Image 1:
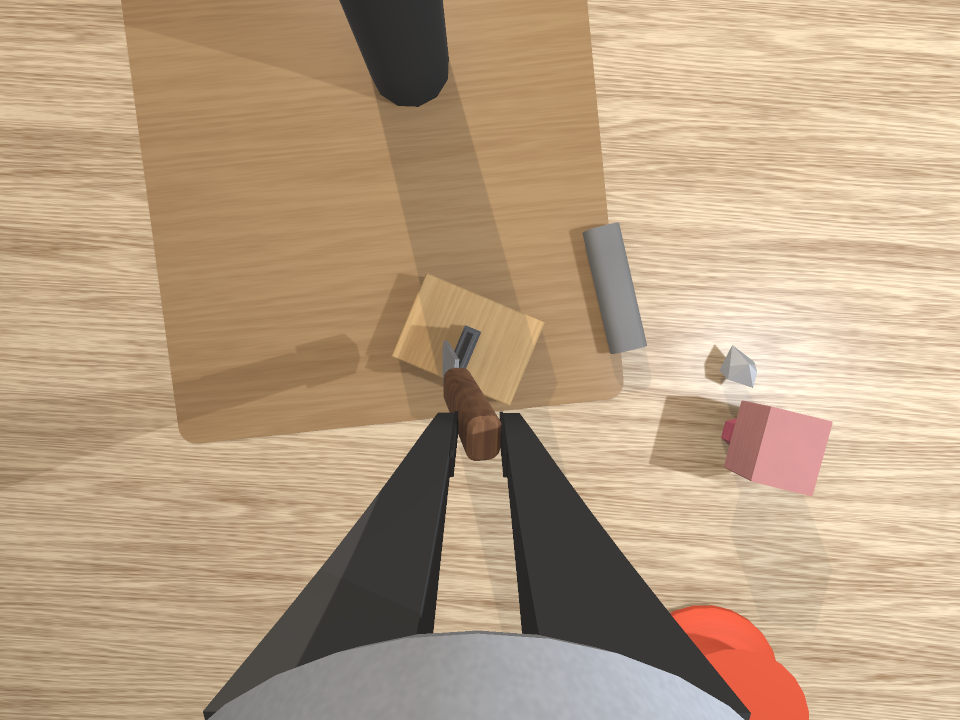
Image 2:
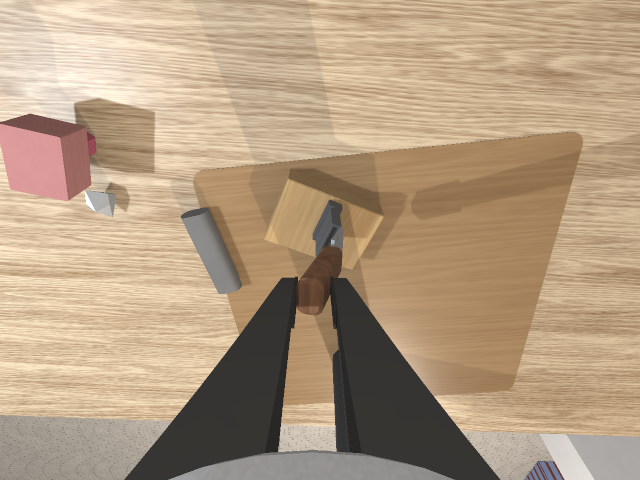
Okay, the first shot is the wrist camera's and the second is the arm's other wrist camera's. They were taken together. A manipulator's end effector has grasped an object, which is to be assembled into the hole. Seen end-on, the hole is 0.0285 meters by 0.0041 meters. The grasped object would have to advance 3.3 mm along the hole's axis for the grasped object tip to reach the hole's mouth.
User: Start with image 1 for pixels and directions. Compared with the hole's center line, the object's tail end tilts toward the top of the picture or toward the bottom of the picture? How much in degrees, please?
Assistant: Down, 15.7°
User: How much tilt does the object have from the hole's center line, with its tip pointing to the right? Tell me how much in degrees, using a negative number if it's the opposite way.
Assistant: -13.2
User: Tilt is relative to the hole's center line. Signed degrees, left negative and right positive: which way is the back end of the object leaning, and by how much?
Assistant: +13.2°
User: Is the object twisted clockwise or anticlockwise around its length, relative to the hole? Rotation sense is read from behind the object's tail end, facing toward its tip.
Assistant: Anticlockwise
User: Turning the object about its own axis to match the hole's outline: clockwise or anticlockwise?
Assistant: Clockwise
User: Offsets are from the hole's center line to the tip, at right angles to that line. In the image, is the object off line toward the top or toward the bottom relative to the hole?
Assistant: Toward the bottom
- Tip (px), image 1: (443, 358)
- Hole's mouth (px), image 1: (461, 354)
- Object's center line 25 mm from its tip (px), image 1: (450, 372)
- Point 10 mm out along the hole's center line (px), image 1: (460, 354)
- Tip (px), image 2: (342, 241)
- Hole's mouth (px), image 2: (328, 242)
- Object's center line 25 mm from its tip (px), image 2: (336, 251)
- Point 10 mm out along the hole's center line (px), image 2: (328, 249)
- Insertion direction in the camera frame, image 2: [0.00, -0.51, 0.86]
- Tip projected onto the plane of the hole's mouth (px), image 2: (342, 239)
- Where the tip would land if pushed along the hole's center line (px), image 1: (443, 358)
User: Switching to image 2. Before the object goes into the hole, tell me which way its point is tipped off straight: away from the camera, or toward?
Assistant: Away
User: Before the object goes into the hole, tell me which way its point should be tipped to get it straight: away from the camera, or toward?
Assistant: Toward
